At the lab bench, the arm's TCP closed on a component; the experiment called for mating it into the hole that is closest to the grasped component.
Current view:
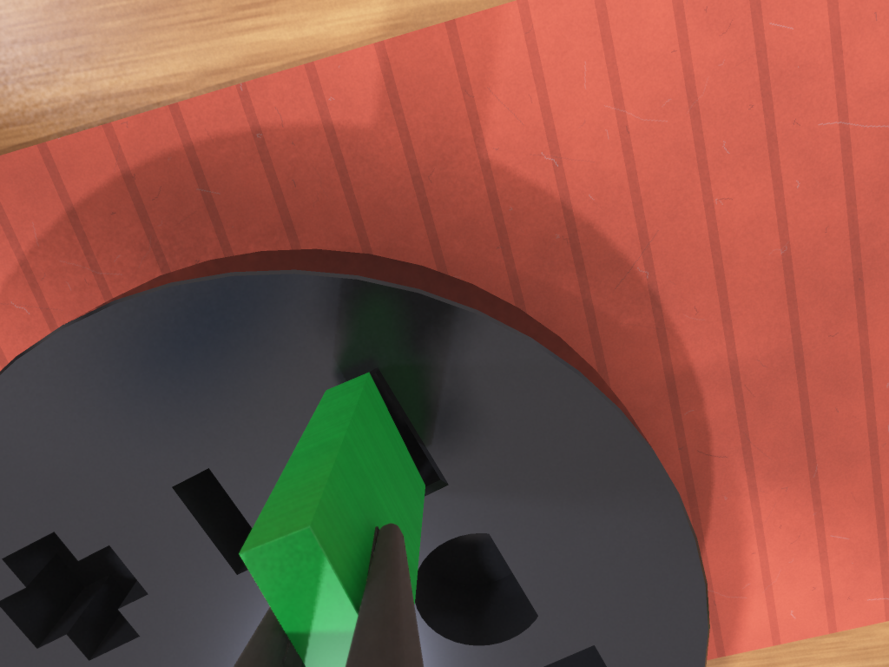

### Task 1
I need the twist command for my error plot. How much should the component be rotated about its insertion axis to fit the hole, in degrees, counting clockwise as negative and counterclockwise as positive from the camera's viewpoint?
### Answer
5°

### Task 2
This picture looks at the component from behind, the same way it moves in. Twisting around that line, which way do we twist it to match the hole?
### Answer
Counterclockwise.

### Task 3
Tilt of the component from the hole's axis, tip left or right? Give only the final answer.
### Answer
Right

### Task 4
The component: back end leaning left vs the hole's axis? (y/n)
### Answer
Yes

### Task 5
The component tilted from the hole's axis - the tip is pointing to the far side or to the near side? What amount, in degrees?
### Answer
1 deg to the far side

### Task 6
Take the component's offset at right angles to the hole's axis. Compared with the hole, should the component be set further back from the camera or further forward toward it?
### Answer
Further back

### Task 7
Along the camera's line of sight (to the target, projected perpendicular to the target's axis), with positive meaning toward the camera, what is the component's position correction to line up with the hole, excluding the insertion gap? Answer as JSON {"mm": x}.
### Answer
{"mm": -4}
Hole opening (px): (387, 441)
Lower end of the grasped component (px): (376, 438)
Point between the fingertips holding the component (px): (350, 546)
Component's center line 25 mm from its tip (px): (366, 476)
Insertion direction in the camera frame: [0.00, -0.30, 0.95]
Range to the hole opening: 22.0 cm
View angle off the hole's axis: 26 deg
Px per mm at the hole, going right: 3.2
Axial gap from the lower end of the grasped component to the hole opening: 8 mm
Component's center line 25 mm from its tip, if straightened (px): (368, 479)
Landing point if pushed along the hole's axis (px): (378, 428)
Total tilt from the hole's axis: 2 deg
